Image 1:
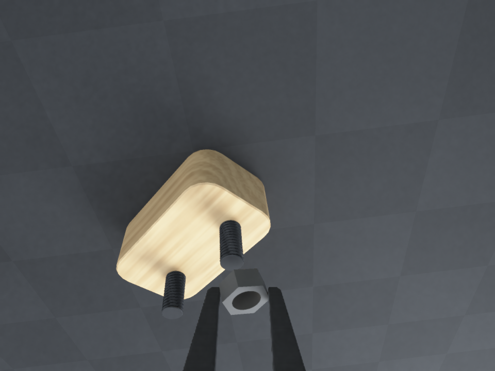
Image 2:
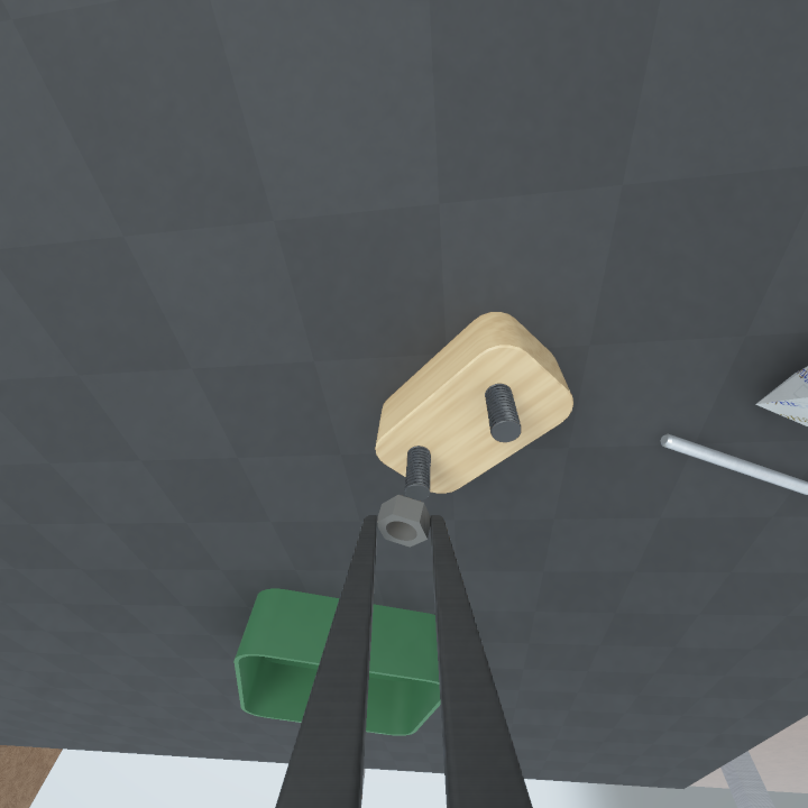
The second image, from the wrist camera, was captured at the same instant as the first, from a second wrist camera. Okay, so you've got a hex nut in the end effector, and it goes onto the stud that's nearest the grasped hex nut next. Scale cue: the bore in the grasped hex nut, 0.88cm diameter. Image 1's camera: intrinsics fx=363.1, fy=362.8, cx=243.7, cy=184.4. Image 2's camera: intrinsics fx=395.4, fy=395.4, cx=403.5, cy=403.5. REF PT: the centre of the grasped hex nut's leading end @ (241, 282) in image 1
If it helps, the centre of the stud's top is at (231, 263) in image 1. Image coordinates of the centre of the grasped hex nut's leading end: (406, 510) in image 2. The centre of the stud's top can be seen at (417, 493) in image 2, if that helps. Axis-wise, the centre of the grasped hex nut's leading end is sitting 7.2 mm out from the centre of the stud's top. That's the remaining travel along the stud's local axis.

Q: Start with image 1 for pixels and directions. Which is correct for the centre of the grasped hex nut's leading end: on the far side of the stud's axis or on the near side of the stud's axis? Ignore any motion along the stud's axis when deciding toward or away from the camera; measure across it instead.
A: far side

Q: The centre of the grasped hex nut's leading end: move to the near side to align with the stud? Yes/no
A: yes

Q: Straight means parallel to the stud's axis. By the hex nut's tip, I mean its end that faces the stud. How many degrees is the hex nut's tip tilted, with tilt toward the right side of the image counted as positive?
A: -9.2°

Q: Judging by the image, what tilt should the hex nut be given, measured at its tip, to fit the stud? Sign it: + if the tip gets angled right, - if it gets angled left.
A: 9.2°

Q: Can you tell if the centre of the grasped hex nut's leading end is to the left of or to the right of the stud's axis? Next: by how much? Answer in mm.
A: 2.7 mm right

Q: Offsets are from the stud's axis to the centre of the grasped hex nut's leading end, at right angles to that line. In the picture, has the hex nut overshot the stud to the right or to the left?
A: It has overshot to the right.

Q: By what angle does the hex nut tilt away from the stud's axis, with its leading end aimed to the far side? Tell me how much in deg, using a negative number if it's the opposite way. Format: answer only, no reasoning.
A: 0.6

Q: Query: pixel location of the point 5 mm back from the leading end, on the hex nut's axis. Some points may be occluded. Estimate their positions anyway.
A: (245, 295)

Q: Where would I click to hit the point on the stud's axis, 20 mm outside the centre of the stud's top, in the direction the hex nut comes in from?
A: (234, 318)

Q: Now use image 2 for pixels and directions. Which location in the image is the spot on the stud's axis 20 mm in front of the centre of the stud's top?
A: (414, 553)

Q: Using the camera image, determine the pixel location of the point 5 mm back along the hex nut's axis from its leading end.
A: (402, 525)

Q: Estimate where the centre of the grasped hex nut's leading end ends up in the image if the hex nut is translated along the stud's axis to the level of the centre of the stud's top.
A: (408, 491)

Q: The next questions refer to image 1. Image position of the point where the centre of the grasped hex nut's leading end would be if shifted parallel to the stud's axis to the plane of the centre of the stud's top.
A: (240, 264)
